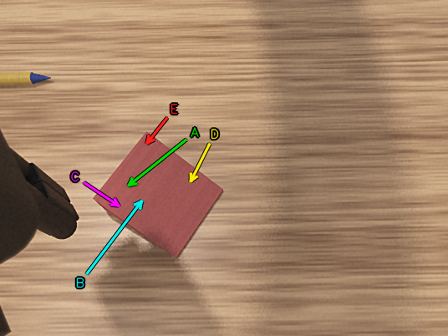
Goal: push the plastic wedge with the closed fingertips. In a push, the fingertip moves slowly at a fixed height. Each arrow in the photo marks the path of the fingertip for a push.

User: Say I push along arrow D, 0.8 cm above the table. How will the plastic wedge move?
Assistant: It slides, and turns clockwise by about 20° (seen from above).
